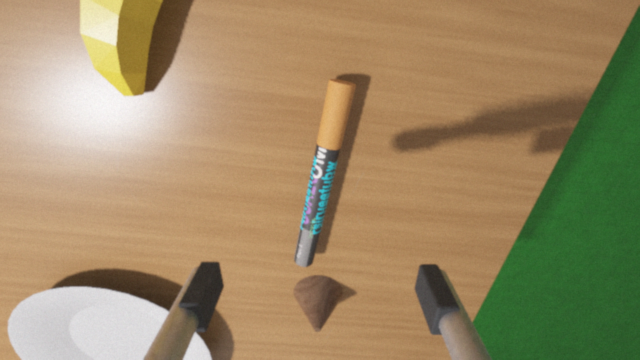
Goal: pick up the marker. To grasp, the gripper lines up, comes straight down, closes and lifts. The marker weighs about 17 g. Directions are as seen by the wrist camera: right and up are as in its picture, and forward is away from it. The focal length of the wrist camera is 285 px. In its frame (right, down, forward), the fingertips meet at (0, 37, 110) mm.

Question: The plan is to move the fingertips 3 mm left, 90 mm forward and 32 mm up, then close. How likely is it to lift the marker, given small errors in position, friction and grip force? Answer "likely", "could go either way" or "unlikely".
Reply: could go either way

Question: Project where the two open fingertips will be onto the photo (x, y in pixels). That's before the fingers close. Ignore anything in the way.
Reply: (261, 186) and (368, 188)

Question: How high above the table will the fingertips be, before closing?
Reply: 9 mm
